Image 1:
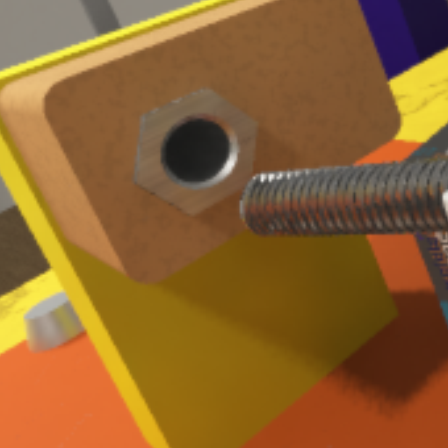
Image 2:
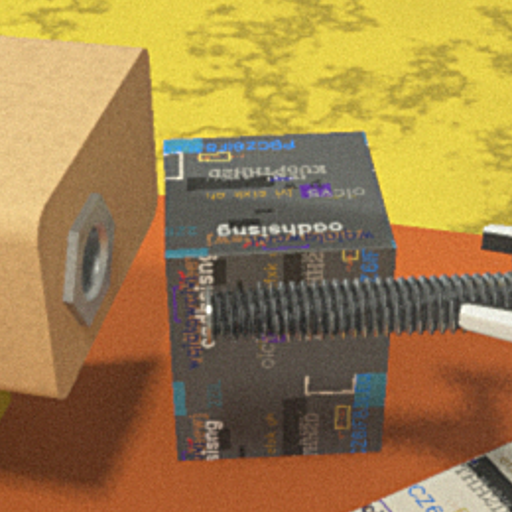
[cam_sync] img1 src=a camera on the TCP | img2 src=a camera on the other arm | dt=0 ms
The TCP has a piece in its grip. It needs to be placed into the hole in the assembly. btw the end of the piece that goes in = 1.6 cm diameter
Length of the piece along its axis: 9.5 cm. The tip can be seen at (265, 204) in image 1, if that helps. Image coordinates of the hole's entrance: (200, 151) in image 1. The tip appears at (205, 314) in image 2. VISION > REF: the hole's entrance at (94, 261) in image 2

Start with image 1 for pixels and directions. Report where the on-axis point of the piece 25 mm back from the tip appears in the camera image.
(338, 200)
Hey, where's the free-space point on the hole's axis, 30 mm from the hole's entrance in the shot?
(248, 158)
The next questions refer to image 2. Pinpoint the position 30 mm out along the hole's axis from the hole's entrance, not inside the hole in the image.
(208, 275)
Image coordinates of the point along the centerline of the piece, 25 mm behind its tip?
(302, 310)
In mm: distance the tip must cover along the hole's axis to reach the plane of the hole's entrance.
29.0 mm
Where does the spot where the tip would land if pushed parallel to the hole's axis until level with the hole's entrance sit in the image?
(98, 300)
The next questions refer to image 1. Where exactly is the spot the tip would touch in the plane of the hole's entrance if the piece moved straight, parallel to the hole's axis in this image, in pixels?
(218, 192)
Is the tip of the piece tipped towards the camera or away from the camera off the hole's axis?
towards
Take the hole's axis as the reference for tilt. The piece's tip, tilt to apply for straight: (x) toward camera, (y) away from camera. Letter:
y
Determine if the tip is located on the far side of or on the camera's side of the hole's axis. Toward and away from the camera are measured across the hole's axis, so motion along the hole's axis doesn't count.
far side
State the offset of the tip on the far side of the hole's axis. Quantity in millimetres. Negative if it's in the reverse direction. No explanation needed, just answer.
+8.0
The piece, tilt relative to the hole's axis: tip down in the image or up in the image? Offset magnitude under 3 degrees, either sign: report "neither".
down
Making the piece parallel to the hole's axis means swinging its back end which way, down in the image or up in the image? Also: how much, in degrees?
10 degrees down
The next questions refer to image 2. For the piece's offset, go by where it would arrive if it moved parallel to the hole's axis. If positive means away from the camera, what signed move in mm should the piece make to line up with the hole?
-7.7 mm
